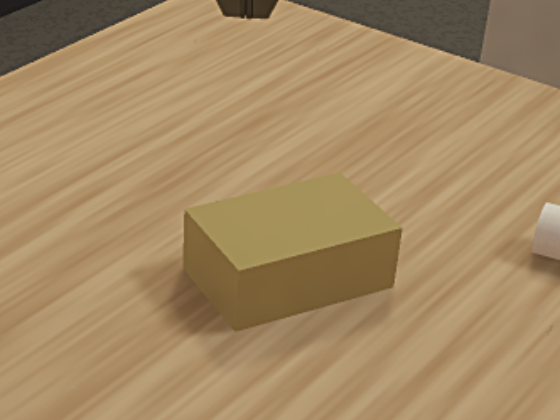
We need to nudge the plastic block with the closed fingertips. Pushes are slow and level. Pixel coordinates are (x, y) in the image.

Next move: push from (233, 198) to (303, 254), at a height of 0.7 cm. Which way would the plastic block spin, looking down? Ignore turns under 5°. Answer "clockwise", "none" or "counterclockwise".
clockwise
